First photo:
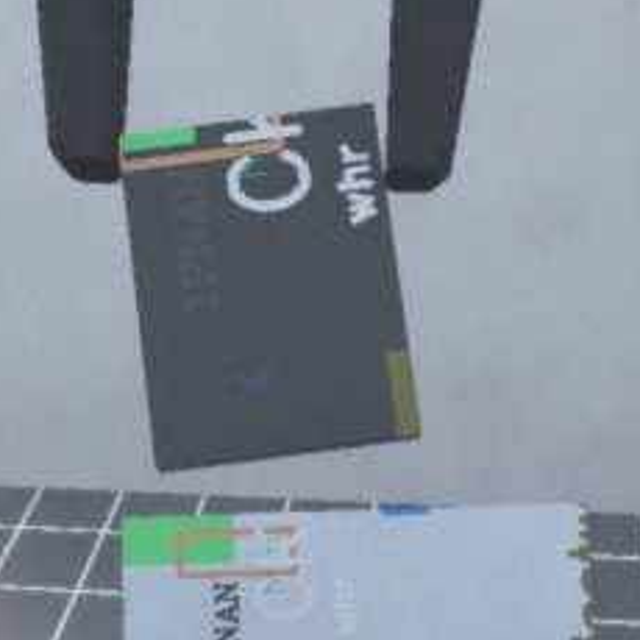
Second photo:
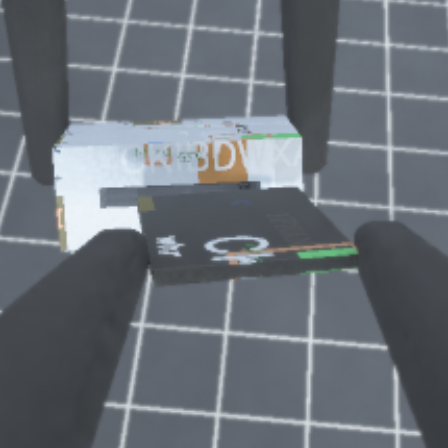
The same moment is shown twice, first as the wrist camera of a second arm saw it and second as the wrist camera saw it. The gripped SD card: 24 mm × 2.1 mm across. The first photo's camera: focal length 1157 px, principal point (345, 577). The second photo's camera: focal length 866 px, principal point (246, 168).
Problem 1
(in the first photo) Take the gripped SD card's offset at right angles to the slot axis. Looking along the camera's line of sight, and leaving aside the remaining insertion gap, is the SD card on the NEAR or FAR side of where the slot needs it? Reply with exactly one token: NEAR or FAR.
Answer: NEAR

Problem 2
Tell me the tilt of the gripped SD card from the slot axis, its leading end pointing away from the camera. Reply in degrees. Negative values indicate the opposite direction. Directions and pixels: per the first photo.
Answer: -1.1

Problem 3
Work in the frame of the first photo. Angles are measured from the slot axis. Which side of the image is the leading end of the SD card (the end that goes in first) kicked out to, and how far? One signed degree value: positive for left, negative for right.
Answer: -5.9°

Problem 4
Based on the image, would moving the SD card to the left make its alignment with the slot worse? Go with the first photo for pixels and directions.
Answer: Yes

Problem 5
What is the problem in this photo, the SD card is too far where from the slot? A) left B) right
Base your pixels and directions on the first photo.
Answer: A

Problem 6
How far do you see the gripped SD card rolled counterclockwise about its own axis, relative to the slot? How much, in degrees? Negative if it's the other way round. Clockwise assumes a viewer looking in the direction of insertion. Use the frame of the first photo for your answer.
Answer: 0.0

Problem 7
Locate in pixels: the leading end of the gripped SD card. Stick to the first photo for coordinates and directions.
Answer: (289, 454)

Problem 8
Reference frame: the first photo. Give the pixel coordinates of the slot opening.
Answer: (354, 526)

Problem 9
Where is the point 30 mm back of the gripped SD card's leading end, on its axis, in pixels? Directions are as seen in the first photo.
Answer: (248, 143)

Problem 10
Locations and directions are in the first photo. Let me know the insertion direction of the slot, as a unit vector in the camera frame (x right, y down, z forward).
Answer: [0.03, 0.99, -0.12]

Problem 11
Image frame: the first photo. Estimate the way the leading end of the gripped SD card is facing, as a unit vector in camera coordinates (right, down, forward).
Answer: [0.13, 0.98, -0.13]

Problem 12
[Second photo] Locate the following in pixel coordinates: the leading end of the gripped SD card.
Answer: (218, 198)

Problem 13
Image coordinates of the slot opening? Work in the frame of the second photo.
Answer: (180, 194)

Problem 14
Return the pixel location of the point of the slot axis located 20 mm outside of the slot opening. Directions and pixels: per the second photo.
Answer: (180, 230)

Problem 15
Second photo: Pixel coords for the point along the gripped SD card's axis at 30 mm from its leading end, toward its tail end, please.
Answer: (255, 263)

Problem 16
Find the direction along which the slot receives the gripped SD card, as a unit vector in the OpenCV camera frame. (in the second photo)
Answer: [-0.07, -0.21, 0.98]

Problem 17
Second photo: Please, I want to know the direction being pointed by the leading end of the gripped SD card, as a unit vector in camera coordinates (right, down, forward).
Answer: [-0.17, -0.22, 0.96]

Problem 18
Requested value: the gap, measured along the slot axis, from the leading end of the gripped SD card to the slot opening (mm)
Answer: 6.6 mm

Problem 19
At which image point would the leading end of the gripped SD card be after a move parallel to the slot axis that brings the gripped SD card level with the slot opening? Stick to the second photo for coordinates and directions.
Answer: (216, 187)

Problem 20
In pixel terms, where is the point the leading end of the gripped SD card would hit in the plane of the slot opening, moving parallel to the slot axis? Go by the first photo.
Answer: (291, 526)

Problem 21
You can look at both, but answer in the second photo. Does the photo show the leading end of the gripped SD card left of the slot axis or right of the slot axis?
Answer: Right

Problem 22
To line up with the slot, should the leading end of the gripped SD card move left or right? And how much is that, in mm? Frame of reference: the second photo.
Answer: Left, 5.6 mm
